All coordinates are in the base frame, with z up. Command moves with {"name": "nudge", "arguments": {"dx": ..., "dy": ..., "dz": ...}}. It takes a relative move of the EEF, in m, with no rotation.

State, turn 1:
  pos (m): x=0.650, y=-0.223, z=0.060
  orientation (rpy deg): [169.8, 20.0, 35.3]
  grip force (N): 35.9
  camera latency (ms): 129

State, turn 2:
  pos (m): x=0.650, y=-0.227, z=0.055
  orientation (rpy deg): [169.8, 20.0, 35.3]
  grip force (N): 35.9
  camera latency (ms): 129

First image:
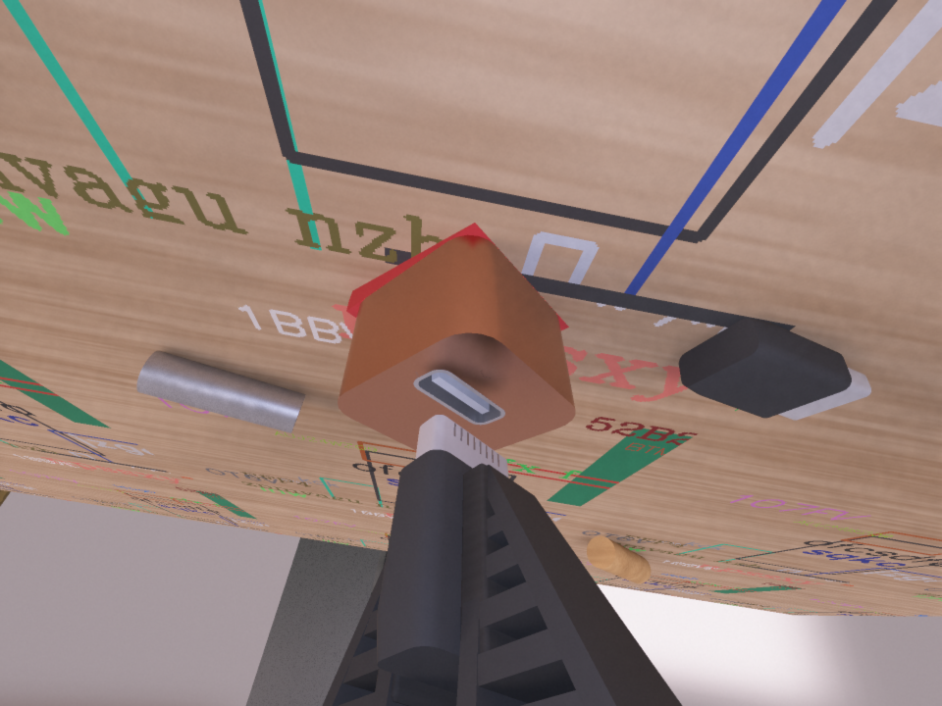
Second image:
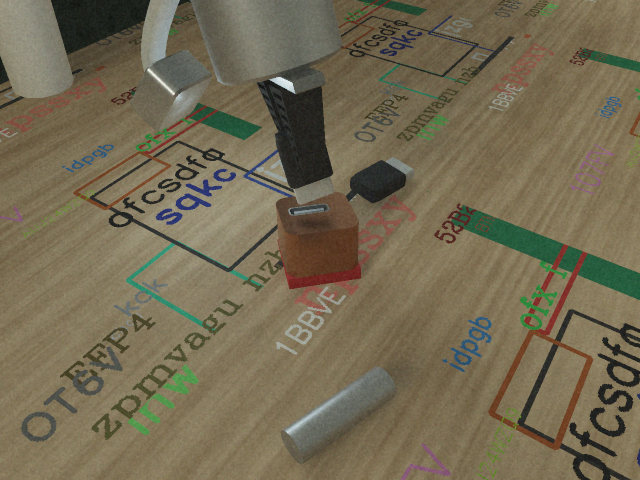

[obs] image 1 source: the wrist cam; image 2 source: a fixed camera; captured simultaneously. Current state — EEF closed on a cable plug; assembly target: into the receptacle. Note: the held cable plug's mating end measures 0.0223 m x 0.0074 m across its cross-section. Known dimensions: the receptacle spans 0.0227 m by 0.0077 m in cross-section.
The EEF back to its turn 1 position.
{"name": "nudge", "arguments": {"dx": 0.000, "dy": 0.004, "dz": 0.005}}
